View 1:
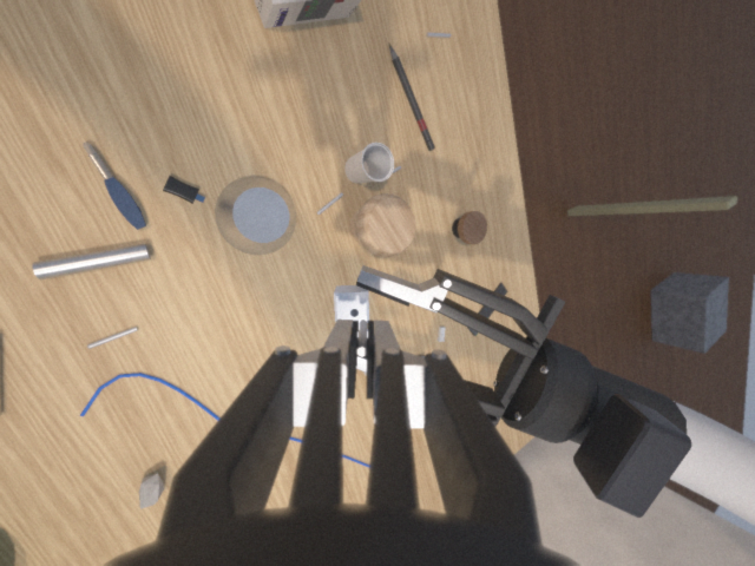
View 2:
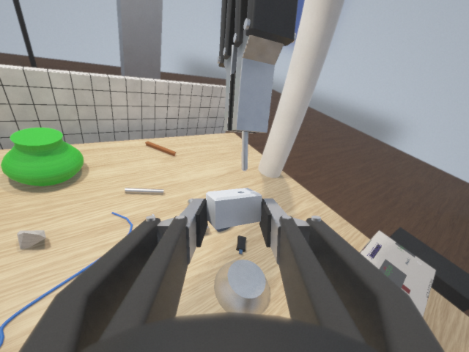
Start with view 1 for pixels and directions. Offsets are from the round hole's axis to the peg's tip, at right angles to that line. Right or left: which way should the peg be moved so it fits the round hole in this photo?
left
